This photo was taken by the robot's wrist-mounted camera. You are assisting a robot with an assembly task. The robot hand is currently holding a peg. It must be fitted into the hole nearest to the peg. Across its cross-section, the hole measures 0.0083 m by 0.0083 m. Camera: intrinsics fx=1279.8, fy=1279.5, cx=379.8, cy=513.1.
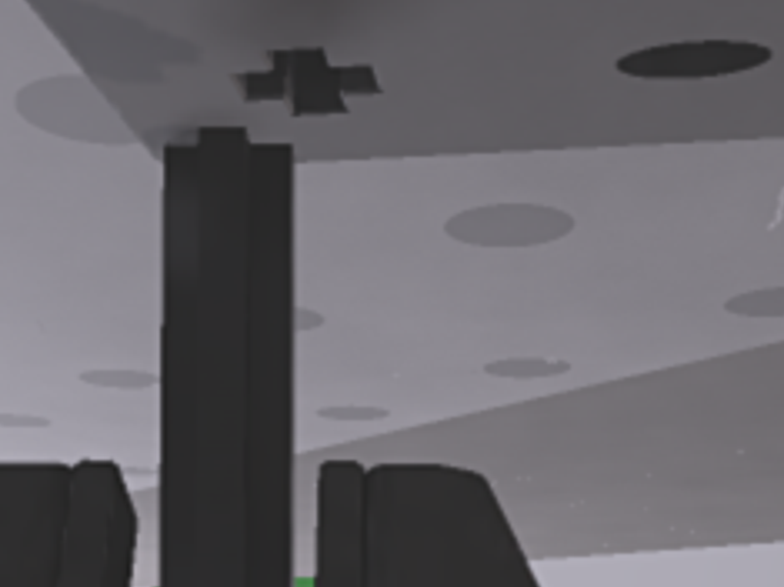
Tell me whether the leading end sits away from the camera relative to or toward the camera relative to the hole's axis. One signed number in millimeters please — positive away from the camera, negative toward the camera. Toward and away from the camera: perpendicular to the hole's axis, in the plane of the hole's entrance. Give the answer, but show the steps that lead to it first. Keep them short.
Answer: Leading end at [230, 152], hole at [307, 83]
Gap along the axis ≈ 4.4 mm
Pushed straight in, it lands at [231, 83]
Its miss has a component of 3.6 px away from the camera
Scale that way ≈ 7.39 px/mm
Offset = 3.6 / 7.39 = 0.5 mm
Final answer: 0.5

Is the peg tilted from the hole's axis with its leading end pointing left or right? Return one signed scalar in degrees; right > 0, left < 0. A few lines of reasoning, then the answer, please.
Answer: Leading end at [230, 152]
20 mm back along its center line: [228, 481]
If it were straight, that would be at [224, 482]
The difference has a component of 4.6 px right
At about 17.27 px/mm, that's 4.6 / 17.27 = 0.3 mm
Its back end leans asin(0.3 / 20) = 1° that way, so its leading end points left
Final answer: -1

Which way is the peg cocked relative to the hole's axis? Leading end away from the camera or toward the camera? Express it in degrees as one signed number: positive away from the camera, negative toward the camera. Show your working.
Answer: If it were straight, the peg would be seen about 68° from end-on
It's seen about 67° from end-on
Its back end leans 68 - 67 = 1° toward the camera, so its leading end points away from the camera
Final answer: 1

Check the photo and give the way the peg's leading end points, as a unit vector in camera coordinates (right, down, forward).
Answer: [-0.01, -0.99, 0.12]

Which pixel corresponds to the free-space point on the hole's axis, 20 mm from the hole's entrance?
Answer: [303, 409]

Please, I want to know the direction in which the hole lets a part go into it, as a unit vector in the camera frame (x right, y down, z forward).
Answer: [0.01, -0.99, 0.12]
